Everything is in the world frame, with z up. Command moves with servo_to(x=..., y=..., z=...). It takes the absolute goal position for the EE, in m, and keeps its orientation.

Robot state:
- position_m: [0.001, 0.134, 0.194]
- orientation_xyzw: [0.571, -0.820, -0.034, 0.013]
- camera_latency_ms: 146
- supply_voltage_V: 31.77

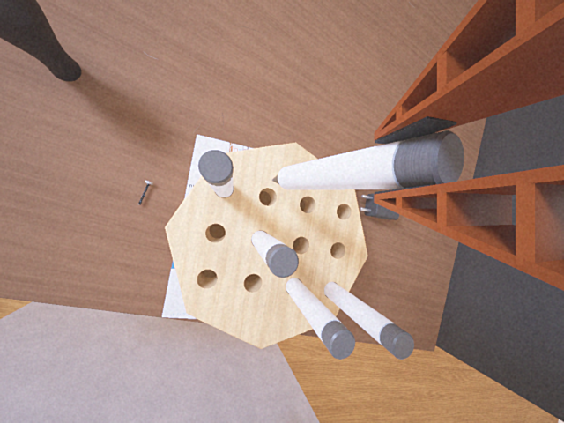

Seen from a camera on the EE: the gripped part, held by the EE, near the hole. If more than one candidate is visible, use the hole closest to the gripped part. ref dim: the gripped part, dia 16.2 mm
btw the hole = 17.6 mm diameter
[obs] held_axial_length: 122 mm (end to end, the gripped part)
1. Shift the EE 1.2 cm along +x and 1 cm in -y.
servo_to(x=0.013, y=0.124, z=0.194)
